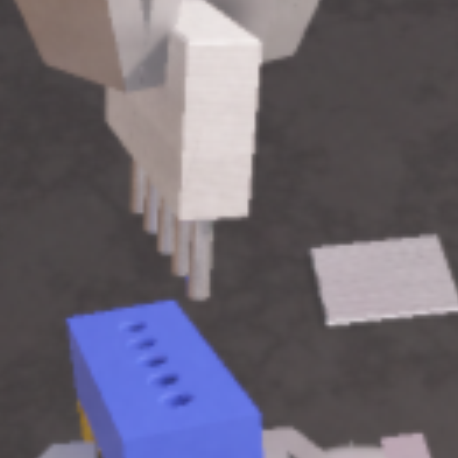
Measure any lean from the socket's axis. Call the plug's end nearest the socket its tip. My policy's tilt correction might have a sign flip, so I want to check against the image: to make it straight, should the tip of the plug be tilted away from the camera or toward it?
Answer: The tip should be tilted toward the camera.

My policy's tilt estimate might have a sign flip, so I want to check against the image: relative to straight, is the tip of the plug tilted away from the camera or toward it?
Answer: The tip is tilted away from the camera.

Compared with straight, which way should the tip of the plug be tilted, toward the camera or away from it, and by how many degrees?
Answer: Toward the camera, 8°

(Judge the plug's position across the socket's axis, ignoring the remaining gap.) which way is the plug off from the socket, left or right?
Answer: right

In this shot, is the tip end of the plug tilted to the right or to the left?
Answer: It's tilted to the left.
